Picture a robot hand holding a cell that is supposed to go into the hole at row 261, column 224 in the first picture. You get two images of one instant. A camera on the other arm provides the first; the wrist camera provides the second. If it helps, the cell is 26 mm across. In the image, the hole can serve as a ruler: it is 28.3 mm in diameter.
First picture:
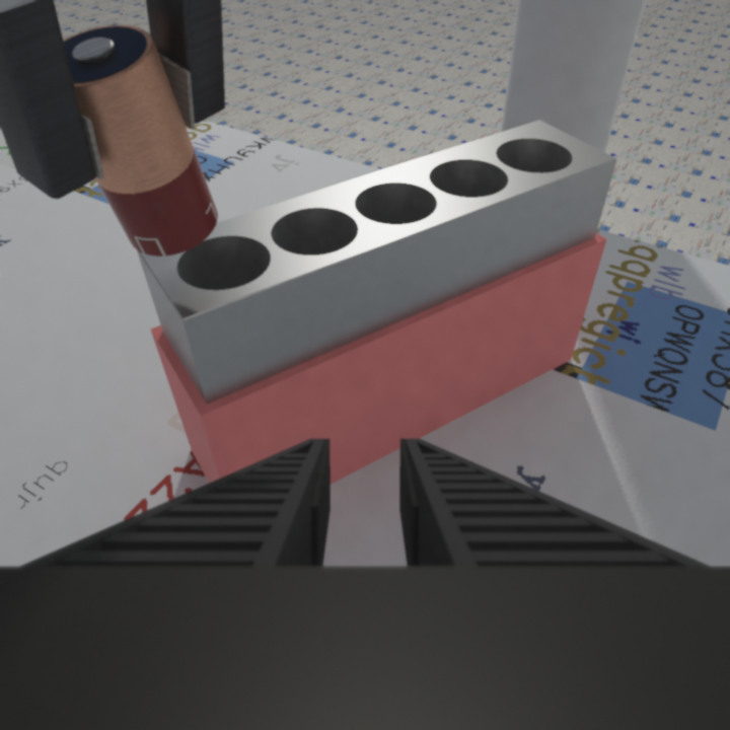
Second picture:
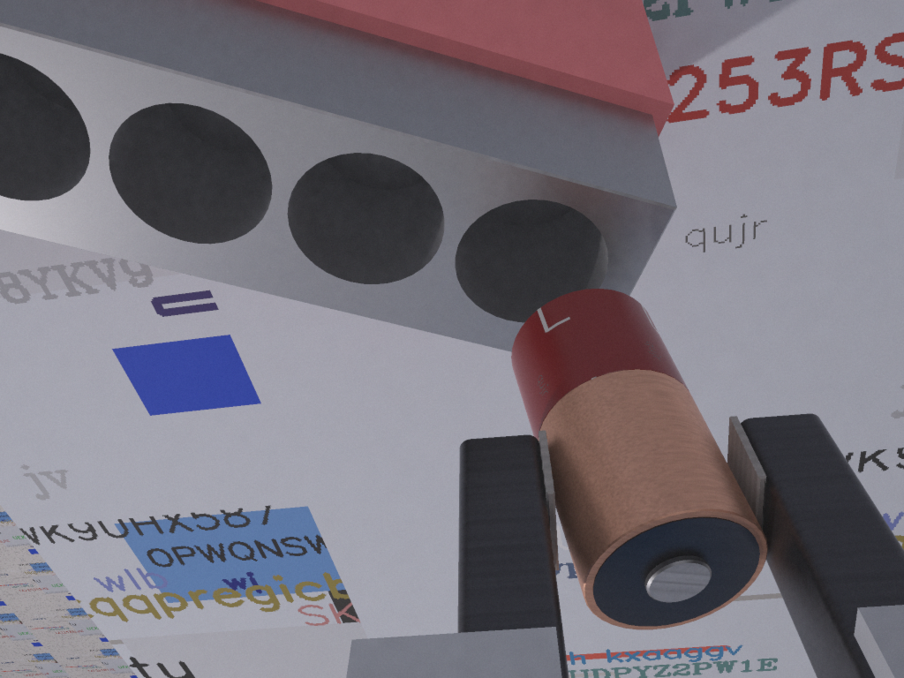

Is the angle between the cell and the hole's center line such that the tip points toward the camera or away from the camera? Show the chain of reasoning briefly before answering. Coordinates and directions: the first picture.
If it were straight, the cell would be seen about 60° from end-on
It's seen about 53° from end-on
Its back end leans 60 - 53 = 7° toward the camera, so its tip points away from the camera
So: away
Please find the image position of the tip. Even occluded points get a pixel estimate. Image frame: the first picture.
[173, 224]
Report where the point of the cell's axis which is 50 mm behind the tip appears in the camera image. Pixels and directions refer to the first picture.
[94, 53]
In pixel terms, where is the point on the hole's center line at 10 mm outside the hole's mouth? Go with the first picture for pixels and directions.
[218, 233]
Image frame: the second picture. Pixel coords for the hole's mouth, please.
[531, 264]
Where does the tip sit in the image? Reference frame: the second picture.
[582, 346]
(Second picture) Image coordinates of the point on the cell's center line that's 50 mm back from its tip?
[676, 575]
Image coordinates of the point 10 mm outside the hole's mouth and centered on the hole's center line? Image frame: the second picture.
[532, 298]
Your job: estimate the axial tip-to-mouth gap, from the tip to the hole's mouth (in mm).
14.0 mm
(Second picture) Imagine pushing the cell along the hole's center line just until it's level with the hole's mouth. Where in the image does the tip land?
[577, 297]
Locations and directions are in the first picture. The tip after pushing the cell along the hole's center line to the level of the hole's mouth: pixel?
[184, 265]
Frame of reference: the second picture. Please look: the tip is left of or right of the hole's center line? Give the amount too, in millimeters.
right, 8.0 mm
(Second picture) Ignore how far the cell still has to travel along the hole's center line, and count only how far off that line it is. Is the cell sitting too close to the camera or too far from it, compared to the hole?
Too far
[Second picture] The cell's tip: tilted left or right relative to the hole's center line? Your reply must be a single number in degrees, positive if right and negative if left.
-11
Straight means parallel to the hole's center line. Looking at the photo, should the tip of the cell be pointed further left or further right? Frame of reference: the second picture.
It should be pointed further right.
